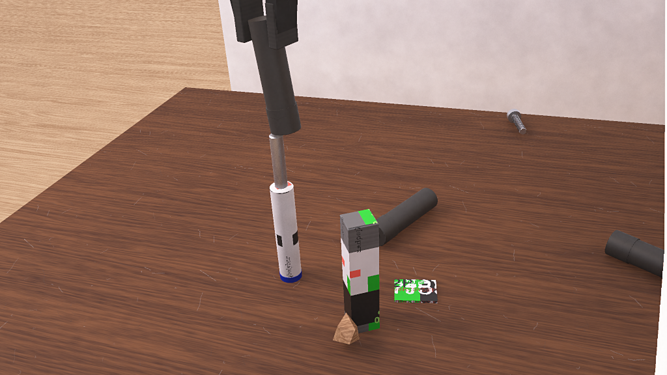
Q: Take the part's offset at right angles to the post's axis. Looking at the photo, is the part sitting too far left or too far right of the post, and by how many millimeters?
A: Too far right, 7.3 mm
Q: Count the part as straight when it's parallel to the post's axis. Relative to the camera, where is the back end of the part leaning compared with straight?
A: Away from the camera
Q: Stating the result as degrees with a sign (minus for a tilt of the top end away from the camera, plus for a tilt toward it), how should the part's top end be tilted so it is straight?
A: +7°
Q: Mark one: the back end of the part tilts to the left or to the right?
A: left
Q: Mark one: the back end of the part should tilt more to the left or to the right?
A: right
